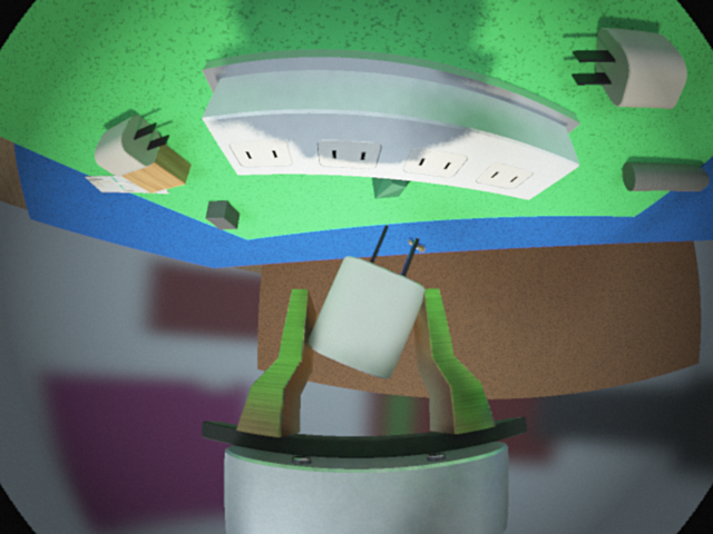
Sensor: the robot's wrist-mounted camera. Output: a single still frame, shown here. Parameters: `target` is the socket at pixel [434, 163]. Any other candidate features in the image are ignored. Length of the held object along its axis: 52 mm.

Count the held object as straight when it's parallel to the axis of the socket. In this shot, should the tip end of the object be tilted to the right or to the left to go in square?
It should be tilted to the left.
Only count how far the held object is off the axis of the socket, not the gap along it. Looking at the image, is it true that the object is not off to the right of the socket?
Yes
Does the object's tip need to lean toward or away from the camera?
It needs to lean toward the camera.
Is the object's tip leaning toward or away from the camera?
It's leaning away from the camera.
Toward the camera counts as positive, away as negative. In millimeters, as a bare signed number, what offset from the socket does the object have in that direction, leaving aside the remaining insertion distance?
8.4
